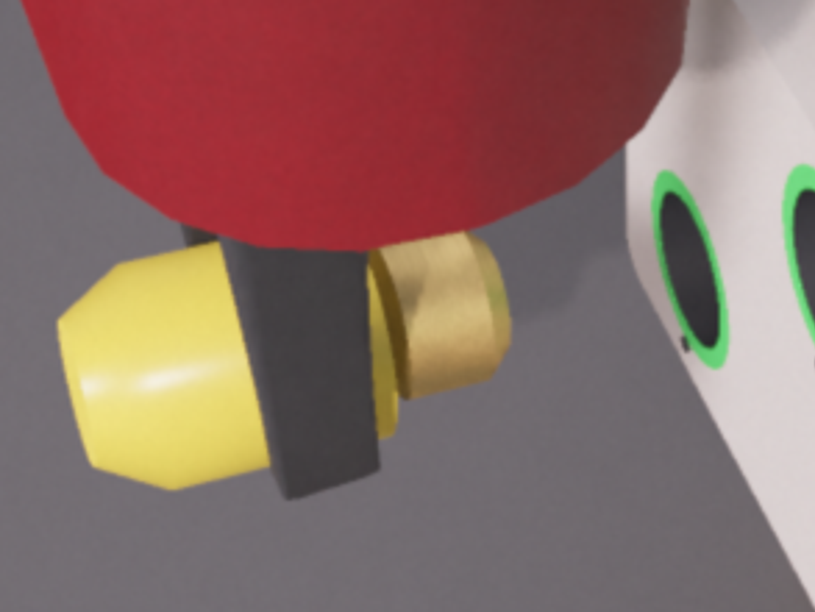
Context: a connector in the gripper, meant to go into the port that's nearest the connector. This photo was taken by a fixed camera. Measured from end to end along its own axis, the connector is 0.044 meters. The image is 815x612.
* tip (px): (492, 295)
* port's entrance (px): (689, 270)
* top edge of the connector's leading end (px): (479, 240)
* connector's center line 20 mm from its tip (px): (307, 338)
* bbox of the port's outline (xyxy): [659, 190, 721, 349]
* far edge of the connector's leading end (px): (480, 299)
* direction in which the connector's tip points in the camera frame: [0.95, -0.23, 0.22]
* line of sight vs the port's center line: 74 deg
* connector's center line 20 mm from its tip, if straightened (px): (309, 345)
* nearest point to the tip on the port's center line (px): (496, 323)
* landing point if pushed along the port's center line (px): (686, 242)

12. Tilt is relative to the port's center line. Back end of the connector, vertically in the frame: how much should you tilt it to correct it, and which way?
2°, down

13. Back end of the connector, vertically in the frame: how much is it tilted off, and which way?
2°, up
